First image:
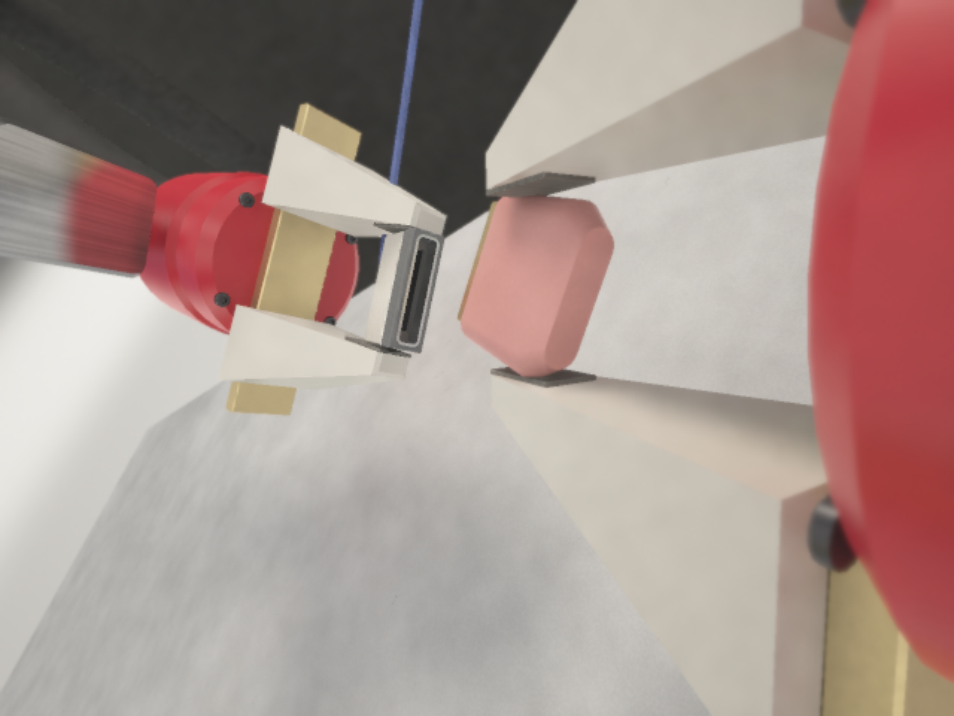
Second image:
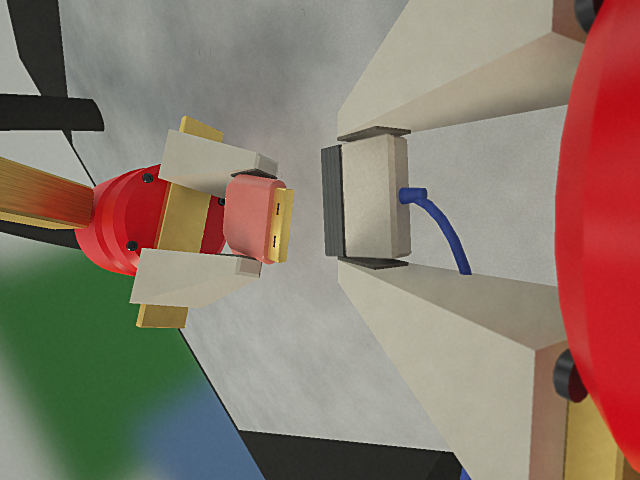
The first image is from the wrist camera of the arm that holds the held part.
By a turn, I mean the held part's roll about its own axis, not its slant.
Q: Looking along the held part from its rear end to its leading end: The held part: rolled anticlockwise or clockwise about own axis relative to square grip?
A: Clockwise
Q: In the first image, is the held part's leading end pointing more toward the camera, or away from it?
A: Away
